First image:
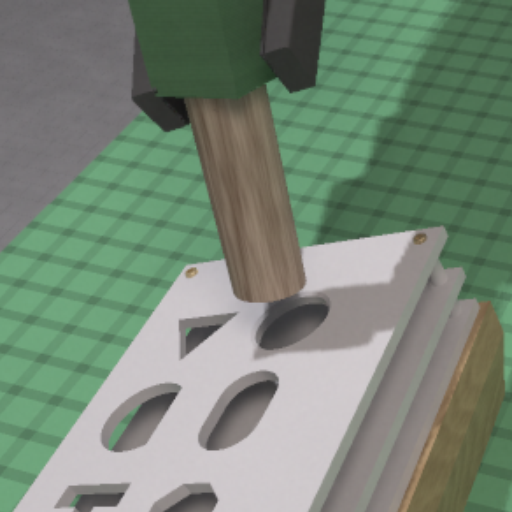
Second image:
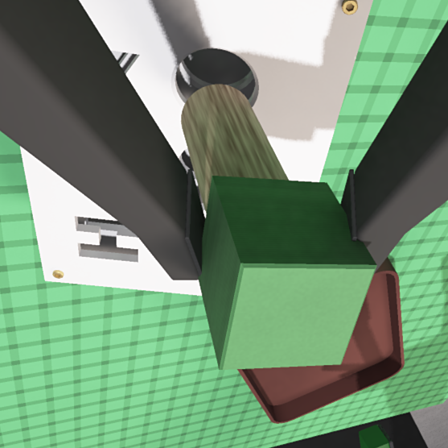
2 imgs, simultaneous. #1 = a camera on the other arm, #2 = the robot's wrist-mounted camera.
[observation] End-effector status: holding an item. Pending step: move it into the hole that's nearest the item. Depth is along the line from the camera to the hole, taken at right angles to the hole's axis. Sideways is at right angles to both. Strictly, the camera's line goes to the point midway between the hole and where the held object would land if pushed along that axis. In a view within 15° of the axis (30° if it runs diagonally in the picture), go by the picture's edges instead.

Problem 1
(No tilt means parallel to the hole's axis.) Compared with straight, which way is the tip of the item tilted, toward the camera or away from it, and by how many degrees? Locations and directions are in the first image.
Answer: Toward the camera, 2°

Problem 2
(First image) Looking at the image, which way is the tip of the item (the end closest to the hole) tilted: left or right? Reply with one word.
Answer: left

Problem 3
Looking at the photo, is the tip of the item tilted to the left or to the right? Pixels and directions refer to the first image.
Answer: To the left.

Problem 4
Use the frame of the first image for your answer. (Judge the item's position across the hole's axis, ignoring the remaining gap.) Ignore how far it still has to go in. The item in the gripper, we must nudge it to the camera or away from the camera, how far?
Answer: Away from the camera, 2 mm.

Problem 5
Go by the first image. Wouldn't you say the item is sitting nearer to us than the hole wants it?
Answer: Yes
